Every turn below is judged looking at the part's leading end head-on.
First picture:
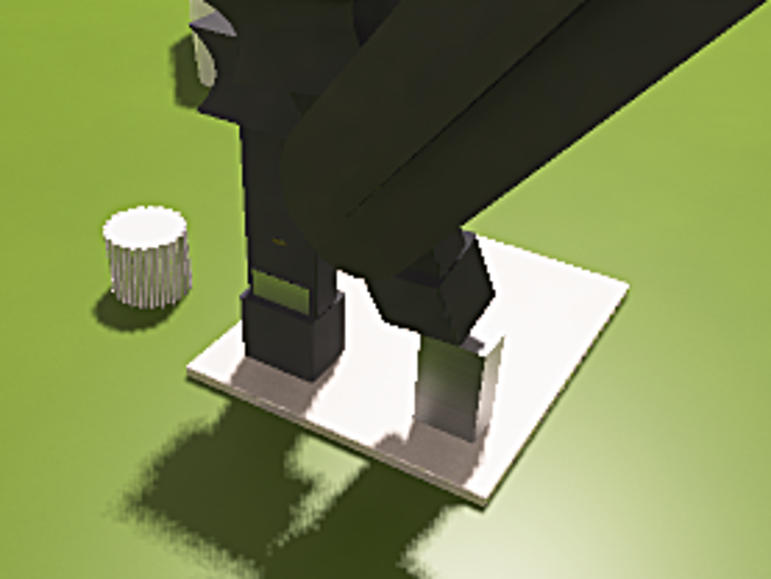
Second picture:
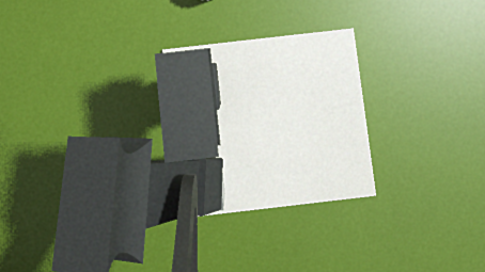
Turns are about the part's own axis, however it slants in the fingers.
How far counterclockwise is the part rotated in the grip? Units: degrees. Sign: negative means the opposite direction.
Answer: 2

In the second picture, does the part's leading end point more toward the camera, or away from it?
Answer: away

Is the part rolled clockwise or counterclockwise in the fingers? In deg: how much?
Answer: 2° counterclockwise
